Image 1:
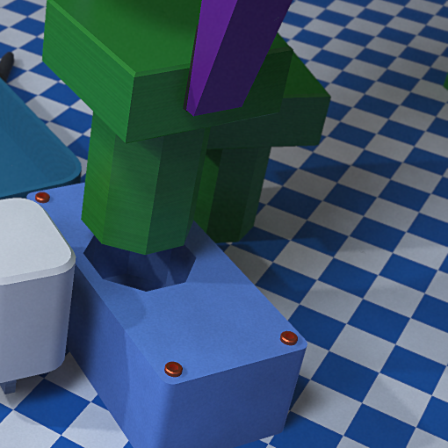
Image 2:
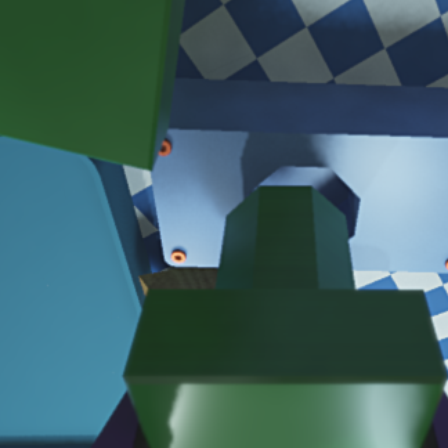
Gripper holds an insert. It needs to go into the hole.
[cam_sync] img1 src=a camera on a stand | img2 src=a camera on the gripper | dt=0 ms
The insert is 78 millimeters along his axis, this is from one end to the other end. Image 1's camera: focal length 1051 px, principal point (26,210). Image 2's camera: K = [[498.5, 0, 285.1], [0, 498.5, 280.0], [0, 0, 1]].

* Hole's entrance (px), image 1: (139,255)
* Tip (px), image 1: (137,220)
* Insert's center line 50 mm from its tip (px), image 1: (155,99)
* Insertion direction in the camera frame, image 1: [-0.06, 0.82, 0.57]
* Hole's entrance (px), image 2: (302,216)
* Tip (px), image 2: (285,235)
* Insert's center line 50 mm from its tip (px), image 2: (285,355)
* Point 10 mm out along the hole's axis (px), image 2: (303,234)
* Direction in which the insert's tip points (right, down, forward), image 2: [0.00, -0.68, 0.73]
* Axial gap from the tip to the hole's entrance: 1.15 cm
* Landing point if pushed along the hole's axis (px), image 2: (285,214)
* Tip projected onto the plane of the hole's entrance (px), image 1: (133,246)
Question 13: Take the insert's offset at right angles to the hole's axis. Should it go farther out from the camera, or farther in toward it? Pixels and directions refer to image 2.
Farther out from the camera, 0.9 mm.
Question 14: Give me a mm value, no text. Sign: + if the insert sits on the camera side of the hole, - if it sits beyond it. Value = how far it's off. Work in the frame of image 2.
0.9
